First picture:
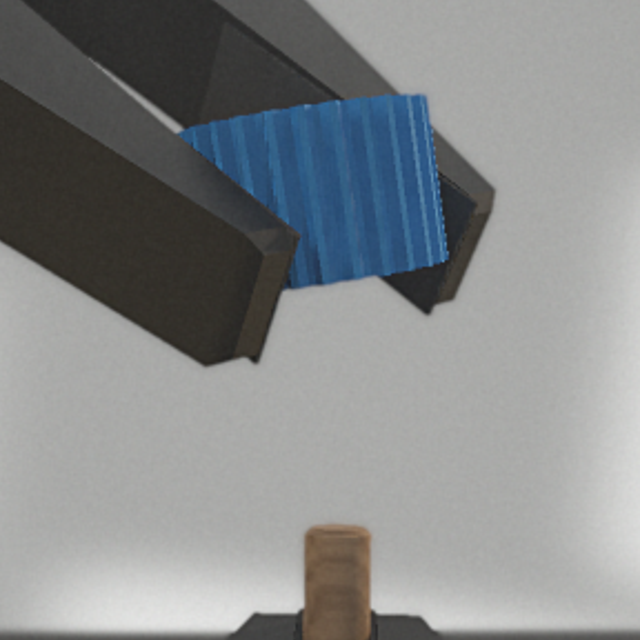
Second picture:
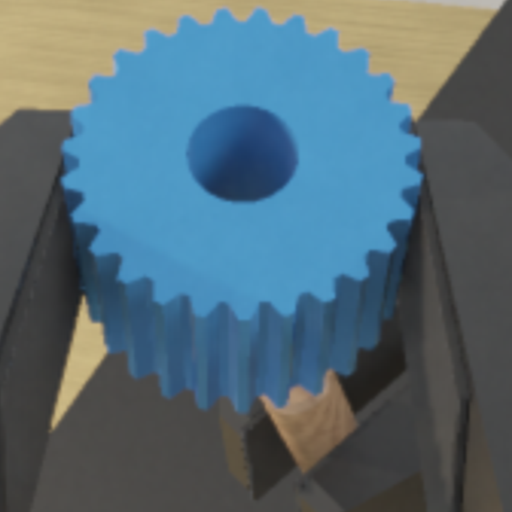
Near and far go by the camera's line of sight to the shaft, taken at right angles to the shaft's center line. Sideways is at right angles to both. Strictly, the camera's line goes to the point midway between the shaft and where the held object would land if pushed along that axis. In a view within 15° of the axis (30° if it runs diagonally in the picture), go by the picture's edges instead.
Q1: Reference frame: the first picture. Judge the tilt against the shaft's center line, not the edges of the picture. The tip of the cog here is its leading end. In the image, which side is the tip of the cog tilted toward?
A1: Right

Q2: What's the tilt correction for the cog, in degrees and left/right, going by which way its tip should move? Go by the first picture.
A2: 9° left

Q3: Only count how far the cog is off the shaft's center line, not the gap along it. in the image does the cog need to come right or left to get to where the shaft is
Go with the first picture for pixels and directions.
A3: right

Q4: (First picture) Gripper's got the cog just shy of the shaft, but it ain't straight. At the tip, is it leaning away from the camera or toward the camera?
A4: Away

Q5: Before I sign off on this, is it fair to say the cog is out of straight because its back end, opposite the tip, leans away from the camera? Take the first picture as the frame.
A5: No

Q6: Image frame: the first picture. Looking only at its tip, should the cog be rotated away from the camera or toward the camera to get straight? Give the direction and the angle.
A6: Toward the camera, 9°
